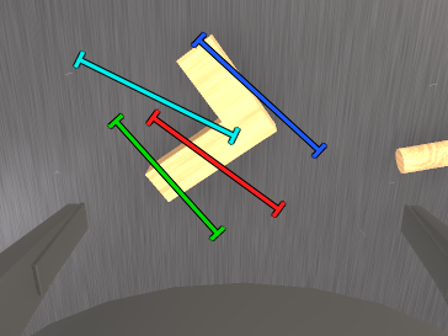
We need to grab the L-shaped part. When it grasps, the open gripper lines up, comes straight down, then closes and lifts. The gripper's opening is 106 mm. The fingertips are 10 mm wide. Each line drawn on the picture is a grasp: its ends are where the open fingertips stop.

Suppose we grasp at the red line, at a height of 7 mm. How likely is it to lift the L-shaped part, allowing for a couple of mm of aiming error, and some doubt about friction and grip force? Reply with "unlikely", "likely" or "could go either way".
likely
